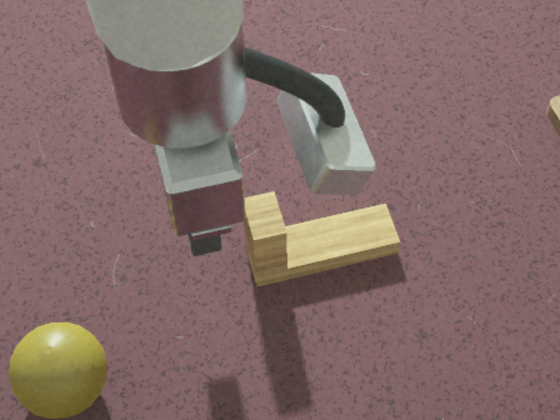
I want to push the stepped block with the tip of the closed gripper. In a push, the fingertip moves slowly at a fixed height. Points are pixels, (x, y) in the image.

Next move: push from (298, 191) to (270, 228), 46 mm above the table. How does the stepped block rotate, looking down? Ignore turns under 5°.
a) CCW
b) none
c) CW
a
